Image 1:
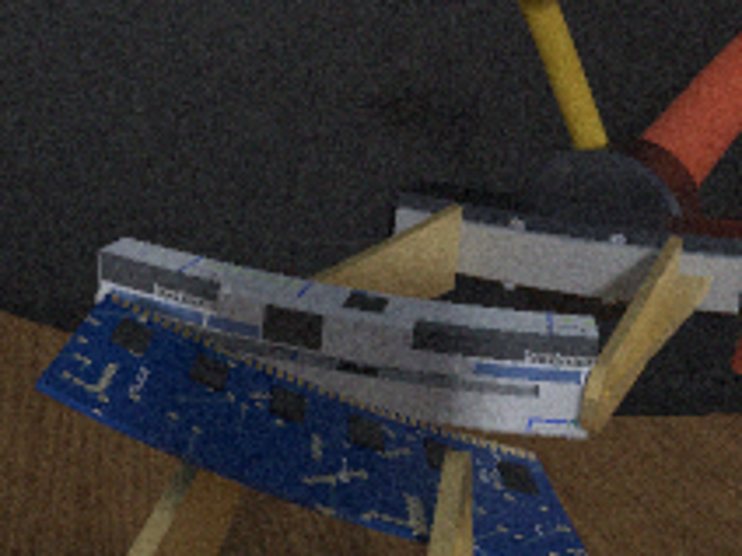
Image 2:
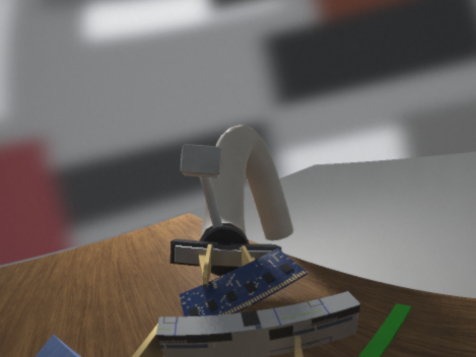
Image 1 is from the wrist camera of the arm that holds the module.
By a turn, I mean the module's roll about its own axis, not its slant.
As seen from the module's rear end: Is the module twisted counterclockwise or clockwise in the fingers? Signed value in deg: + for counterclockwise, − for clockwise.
-24.6
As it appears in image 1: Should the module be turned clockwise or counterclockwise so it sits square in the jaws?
Counterclockwise
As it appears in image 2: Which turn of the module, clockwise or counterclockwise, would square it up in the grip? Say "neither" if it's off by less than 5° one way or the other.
Clockwise
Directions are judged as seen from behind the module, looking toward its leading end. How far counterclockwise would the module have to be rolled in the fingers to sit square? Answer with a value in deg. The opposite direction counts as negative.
24.6
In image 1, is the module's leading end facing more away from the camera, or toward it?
Away
